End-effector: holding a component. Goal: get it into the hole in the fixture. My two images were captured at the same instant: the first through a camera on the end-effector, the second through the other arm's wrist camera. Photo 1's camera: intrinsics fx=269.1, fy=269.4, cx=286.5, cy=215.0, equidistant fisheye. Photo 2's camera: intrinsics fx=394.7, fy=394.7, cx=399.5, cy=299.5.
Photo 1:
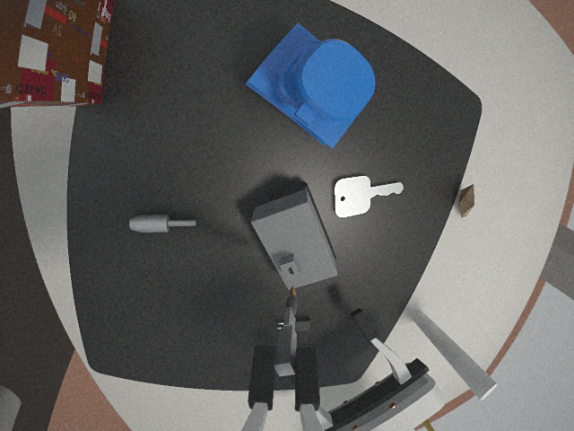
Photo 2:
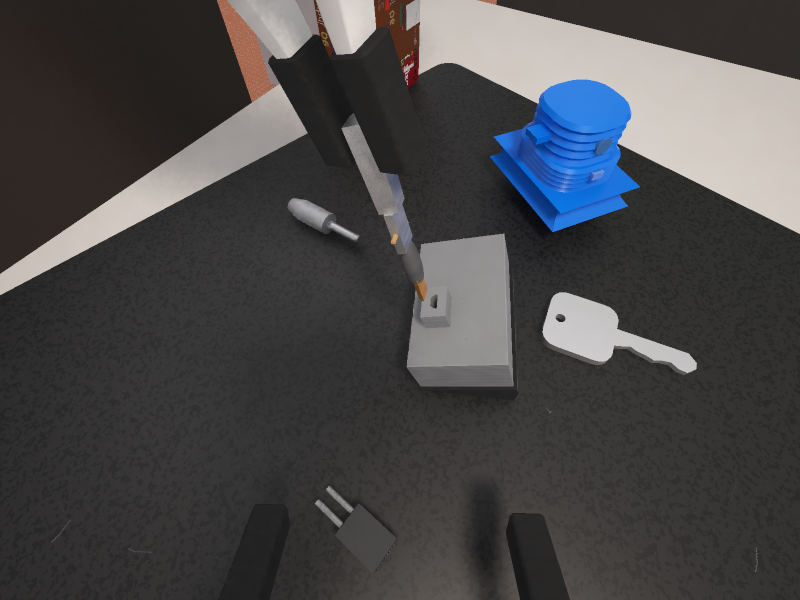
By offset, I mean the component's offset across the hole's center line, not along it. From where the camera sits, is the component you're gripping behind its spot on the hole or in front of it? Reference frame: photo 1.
Behind
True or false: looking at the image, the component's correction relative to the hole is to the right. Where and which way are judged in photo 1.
False
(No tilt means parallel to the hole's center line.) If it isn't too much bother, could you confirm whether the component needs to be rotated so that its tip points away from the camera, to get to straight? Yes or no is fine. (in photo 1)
No
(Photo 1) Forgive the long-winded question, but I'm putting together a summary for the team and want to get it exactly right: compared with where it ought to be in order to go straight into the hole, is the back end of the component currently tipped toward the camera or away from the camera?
Toward
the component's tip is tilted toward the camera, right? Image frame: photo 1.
no
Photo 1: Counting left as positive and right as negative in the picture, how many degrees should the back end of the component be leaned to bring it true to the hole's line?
-3°
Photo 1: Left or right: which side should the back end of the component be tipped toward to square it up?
Right
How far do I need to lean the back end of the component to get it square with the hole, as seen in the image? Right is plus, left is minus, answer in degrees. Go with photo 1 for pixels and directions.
3°
